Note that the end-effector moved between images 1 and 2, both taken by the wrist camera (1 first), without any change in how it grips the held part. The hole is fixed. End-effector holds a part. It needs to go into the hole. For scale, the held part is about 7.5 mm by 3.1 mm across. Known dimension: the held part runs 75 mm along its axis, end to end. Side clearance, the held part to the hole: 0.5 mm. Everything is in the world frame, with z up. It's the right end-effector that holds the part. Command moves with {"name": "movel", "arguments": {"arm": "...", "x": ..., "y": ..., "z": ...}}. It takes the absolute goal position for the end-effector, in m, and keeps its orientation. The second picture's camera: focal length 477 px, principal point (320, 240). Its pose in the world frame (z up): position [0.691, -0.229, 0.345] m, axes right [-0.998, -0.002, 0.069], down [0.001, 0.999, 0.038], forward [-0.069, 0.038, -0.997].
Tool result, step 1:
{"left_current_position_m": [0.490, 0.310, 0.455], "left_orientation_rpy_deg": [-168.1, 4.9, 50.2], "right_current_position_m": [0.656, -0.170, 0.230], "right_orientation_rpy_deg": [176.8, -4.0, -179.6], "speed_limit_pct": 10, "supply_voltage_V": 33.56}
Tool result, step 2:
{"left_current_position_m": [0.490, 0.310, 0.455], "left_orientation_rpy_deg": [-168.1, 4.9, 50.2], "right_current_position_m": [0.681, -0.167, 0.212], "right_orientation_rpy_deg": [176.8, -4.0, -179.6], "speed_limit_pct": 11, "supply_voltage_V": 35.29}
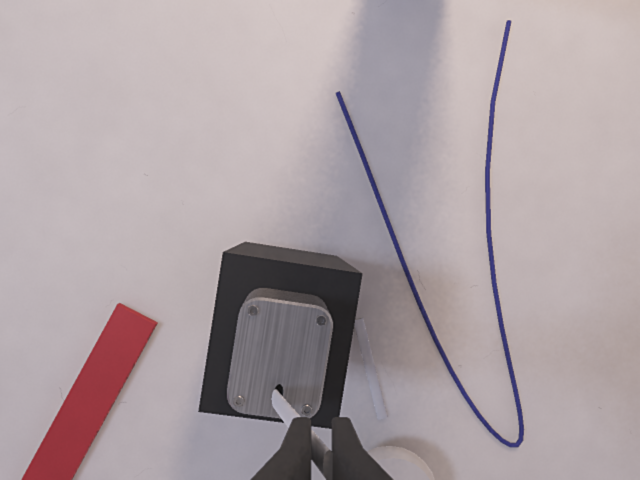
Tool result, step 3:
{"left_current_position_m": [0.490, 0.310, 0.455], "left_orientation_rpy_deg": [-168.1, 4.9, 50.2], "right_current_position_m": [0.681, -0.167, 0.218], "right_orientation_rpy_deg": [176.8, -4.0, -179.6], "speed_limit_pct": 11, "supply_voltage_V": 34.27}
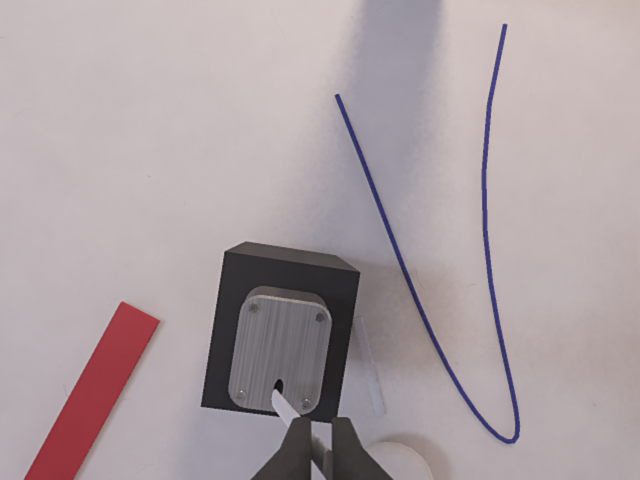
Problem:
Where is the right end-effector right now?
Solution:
[0.681, -0.167, 0.218]
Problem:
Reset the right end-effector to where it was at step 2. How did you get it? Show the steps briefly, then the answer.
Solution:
Now at [0.681, -0.167, 0.218]
Move by [0.000, 0.000, -0.006]
x: 0.681 + 0.000 = 0.681
y: -0.167 + 0.000 = -0.167
z: 0.218 - 0.006 = 0.212
Final answer: {"name": "movel", "arguments": {"arm": "right", "x": 0.681, "y": -0.167, "z": 0.212}}
